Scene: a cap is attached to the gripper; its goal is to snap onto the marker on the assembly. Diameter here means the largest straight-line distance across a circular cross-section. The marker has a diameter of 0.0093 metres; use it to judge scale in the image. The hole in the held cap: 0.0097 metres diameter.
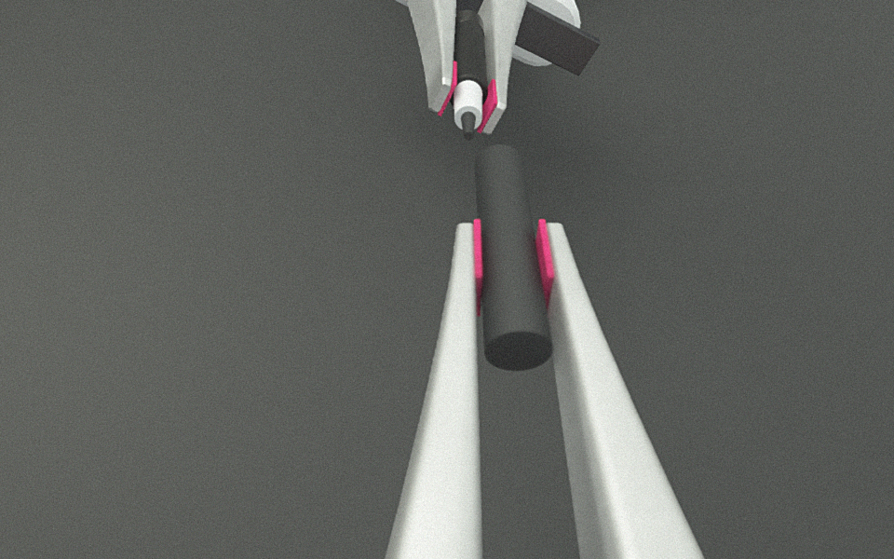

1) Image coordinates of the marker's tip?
(468, 136)

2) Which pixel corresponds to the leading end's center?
(498, 164)

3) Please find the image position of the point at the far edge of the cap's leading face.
(499, 184)

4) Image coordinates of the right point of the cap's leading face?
(522, 163)

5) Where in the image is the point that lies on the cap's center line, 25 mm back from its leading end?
(505, 232)

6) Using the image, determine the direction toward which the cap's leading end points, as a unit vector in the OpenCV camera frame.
[0.01, -0.73, 0.69]

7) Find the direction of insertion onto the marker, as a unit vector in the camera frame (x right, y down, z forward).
[0.02, -0.73, 0.69]

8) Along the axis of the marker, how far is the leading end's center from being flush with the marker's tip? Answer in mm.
26.1 mm

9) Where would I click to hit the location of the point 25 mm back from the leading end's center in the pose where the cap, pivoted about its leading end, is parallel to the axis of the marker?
(504, 232)

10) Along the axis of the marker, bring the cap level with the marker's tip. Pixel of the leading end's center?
(494, 111)

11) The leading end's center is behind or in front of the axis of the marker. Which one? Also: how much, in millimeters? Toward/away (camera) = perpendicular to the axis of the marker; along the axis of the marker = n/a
7.4 mm in front

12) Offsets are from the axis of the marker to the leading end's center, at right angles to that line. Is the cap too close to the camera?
Yes.

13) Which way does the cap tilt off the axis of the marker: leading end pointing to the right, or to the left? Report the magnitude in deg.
1° left

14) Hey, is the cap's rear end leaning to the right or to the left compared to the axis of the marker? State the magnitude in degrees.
1° right

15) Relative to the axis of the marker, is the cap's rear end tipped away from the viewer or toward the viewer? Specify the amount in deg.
0°

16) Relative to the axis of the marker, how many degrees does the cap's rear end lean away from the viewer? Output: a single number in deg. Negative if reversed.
0

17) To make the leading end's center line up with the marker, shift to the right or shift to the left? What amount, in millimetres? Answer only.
7.6 mm left
